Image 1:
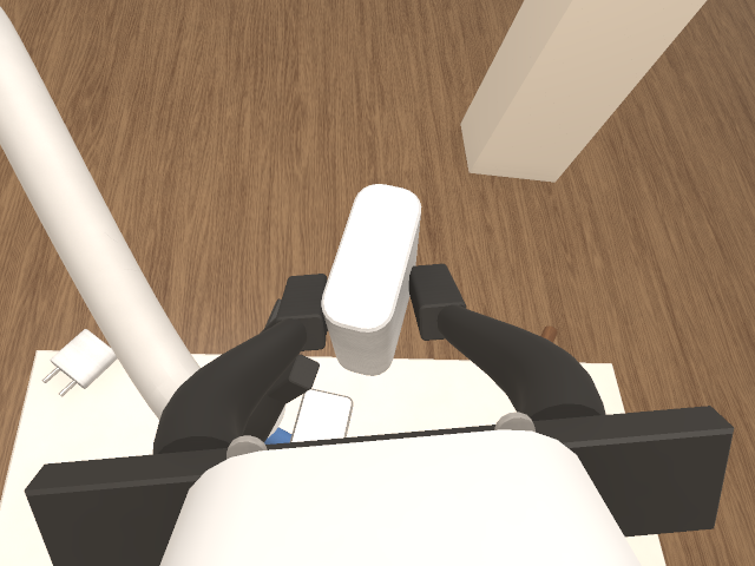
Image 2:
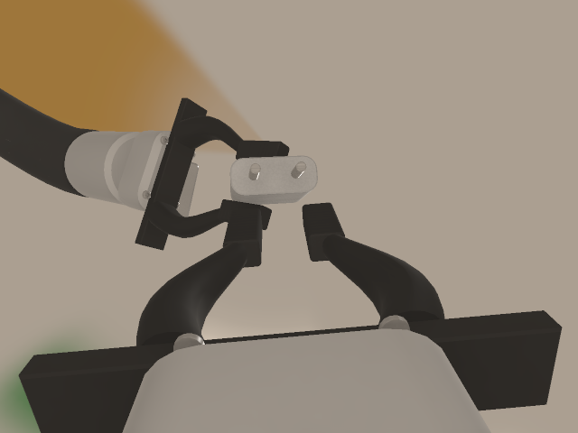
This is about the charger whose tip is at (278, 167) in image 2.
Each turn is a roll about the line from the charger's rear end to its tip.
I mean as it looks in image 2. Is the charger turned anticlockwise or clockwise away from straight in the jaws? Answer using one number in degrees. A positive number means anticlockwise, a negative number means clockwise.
19.7
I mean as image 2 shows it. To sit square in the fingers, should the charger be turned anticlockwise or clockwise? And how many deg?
19.7° clockwise
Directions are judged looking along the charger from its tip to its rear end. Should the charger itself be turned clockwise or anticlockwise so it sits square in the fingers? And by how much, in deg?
19.7° clockwise
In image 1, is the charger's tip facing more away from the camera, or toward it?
away
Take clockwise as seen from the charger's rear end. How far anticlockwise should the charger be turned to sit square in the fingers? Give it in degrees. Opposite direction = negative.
19.7
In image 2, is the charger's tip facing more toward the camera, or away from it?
toward
